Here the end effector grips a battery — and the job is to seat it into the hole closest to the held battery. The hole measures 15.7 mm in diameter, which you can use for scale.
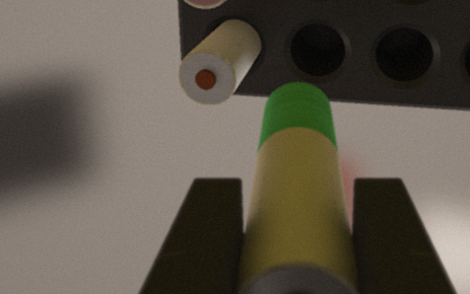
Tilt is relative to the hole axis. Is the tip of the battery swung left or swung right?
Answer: It's swung left.
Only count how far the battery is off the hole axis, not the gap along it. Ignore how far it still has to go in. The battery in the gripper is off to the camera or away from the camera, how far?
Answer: Away from the camera, 2.5 mm.
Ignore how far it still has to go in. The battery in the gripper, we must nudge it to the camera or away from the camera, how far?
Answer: To the camera, 2.5 mm.
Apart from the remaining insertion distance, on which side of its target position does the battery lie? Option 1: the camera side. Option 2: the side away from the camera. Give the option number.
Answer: 2
